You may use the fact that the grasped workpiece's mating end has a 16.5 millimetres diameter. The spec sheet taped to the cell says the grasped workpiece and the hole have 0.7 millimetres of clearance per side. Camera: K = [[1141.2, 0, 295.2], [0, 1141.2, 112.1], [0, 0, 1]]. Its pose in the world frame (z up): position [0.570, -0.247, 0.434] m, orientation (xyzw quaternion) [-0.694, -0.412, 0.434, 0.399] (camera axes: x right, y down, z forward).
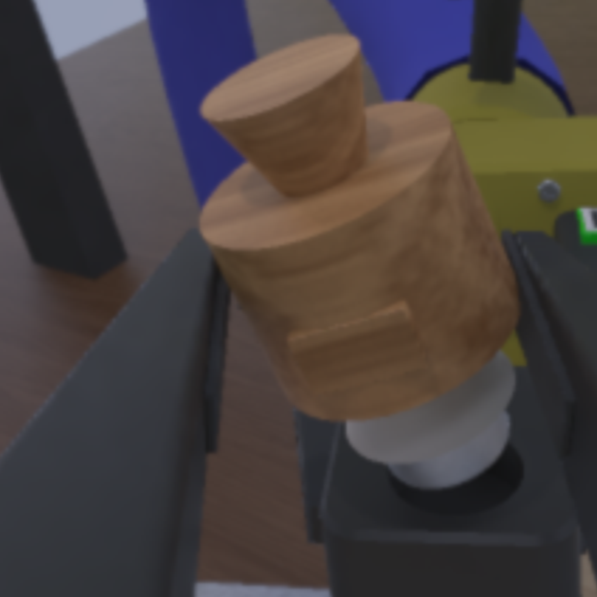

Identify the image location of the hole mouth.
(454, 468)
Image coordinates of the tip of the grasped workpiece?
(449, 443)
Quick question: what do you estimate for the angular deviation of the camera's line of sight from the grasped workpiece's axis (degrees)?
53
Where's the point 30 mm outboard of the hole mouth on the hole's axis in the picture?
(440, 268)
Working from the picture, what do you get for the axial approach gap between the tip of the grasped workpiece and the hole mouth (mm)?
5.3
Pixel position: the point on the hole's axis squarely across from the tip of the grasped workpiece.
(452, 435)
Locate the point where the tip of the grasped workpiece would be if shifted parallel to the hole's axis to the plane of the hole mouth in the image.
(452, 476)
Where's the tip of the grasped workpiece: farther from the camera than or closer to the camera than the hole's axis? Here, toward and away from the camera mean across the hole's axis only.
Closer
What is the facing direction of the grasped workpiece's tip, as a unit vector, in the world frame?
[0.00, 0.14, -0.99]
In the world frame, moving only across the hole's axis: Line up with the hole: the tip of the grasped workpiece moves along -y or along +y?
+y
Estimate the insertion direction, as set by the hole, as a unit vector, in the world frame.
[-0.10, -0.14, -0.98]
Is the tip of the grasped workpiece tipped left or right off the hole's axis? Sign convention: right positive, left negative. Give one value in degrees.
17
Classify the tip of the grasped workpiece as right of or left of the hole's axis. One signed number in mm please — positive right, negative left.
-0.4
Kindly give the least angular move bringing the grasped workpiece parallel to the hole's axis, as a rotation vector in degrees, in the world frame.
[-16, 6, 1]
